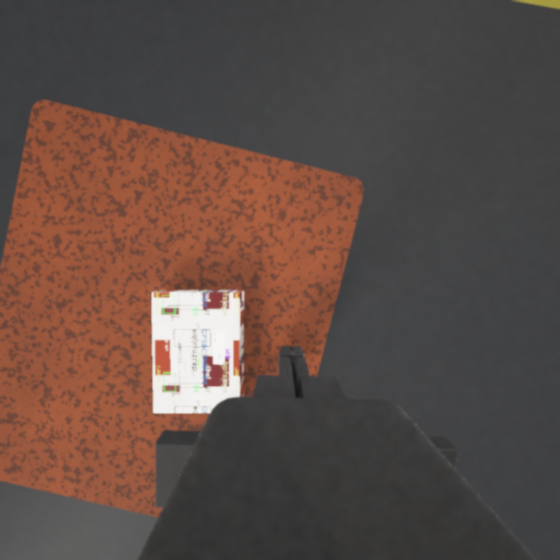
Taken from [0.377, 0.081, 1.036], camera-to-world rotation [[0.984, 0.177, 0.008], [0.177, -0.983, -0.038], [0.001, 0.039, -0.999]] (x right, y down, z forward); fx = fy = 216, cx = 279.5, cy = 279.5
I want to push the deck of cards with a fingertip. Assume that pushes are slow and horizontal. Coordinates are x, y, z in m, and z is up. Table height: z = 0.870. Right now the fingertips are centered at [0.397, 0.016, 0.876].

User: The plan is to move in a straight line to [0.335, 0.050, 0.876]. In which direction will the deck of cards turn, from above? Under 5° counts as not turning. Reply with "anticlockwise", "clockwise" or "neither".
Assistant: anticlockwise
